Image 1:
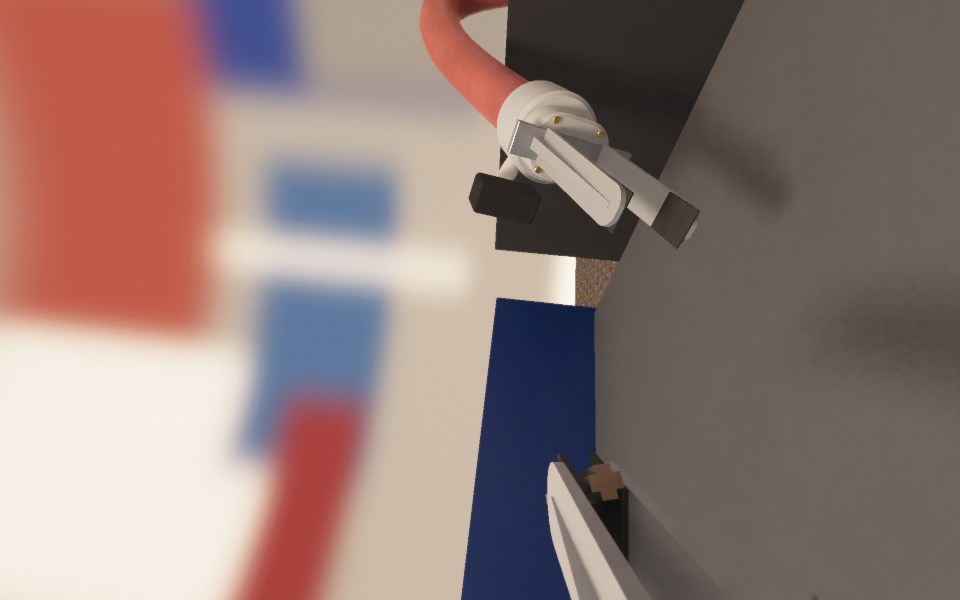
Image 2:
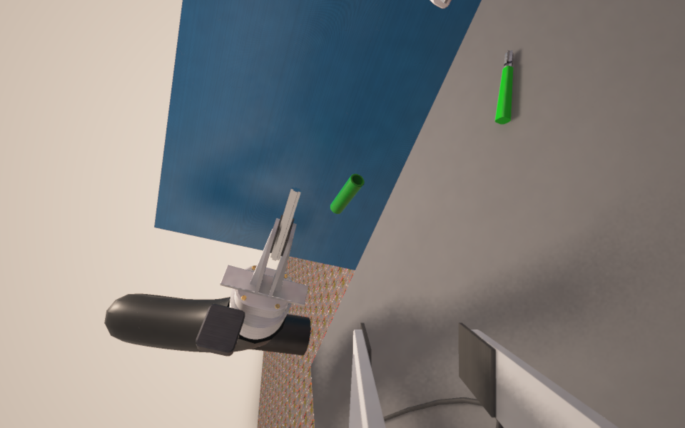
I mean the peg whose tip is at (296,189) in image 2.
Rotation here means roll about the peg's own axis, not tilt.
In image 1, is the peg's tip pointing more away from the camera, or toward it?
Away
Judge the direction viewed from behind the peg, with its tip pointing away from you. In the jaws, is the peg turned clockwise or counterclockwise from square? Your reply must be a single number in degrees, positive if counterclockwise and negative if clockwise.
8
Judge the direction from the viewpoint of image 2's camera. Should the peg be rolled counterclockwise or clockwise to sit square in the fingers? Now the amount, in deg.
Counterclockwise, 8°
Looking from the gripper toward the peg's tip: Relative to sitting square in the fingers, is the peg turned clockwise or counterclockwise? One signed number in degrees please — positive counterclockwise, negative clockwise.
8
